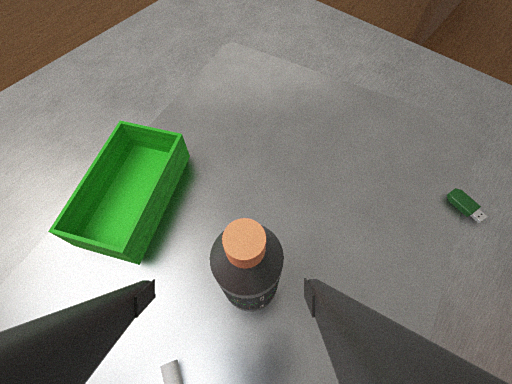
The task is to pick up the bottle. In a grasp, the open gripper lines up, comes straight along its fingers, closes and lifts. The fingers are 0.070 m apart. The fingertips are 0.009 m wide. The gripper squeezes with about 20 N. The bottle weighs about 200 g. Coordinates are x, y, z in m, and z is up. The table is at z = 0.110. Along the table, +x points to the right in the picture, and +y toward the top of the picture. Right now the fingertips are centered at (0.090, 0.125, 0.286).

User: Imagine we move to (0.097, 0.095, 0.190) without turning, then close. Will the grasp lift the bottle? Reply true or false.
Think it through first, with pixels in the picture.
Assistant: Open fingertips: (201, 357) and (299, 357)
Their height above the table: 0.080 m
Way in: clear.
Between the pads: nothing. They close 0.047 m to the side of it.
Answer: false

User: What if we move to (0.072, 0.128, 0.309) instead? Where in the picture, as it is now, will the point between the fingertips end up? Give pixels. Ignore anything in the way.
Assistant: (181, 269)

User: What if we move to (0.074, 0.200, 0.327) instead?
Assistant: (194, 107)

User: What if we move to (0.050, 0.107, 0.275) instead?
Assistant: (146, 332)

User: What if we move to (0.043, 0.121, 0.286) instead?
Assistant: (128, 297)

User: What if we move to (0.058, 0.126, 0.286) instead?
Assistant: (162, 287)

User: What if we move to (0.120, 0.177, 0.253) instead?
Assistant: (283, 214)

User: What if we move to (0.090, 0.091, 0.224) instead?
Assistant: (235, 366)
